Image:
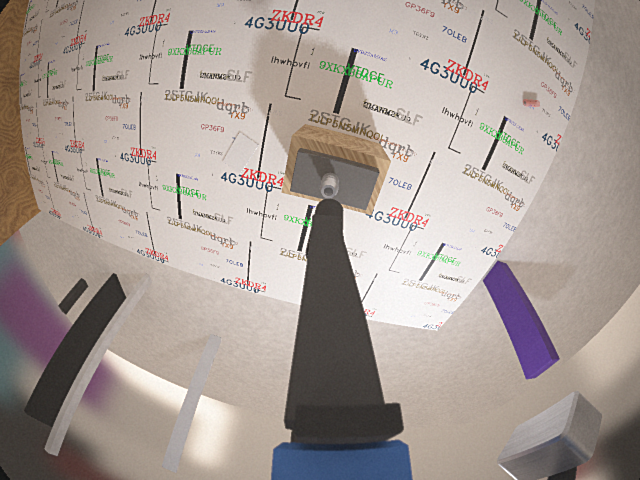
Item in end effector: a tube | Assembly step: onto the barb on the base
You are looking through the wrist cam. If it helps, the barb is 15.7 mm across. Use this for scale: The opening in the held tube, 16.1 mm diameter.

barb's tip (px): (328, 191)
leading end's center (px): (329, 211)
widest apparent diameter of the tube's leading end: 28 px
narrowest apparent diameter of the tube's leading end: 25 px
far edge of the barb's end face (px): (327, 198)
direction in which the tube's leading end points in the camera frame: [0.08, -0.56, 0.82]
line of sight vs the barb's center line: 24°
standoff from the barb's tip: 21.6 mm
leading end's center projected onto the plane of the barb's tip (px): (331, 199)
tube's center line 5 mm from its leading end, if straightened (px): (329, 214)
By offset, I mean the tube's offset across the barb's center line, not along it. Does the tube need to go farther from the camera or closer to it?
Closer to the camera, by 6.5 mm.
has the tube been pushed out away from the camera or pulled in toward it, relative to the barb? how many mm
pushed out away from the camera, 6.5 mm
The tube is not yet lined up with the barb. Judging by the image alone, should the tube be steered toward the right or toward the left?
Toward the left
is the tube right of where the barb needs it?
yes
